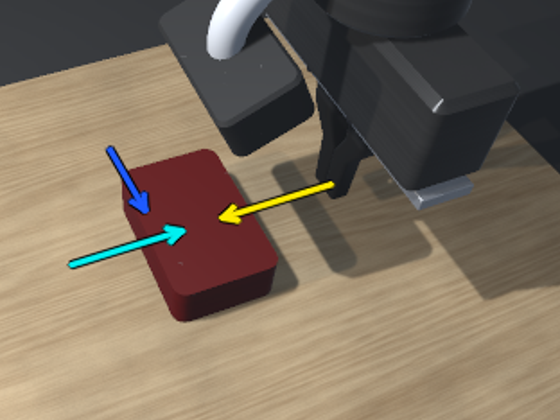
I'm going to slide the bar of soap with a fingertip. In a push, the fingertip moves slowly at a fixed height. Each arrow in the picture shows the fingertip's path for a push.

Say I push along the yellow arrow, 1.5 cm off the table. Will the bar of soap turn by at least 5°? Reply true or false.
false

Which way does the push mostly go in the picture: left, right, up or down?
left

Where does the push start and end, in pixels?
From (331, 184) to (222, 217)
